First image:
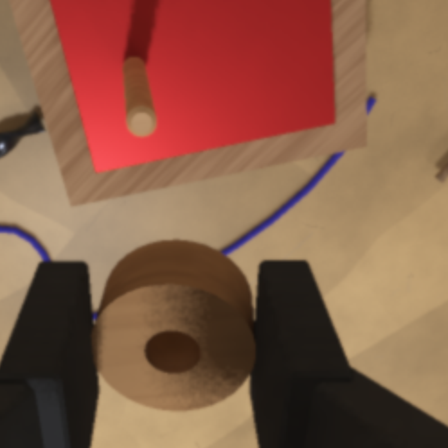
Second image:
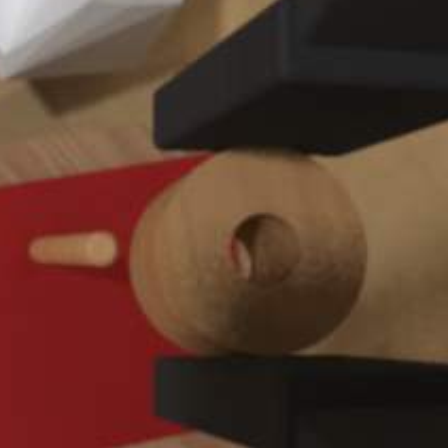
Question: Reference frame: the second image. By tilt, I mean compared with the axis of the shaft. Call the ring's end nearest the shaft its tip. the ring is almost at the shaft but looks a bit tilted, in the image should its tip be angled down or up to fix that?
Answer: its tip should be angled up.
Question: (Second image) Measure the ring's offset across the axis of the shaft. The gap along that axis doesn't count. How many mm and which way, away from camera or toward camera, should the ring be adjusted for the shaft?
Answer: 8.0 mm away from the camera.
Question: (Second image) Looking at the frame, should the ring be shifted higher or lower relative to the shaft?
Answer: Higher
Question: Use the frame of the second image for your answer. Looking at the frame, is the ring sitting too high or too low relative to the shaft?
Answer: Too low
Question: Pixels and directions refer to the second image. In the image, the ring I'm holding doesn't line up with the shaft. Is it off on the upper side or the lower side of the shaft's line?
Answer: lower
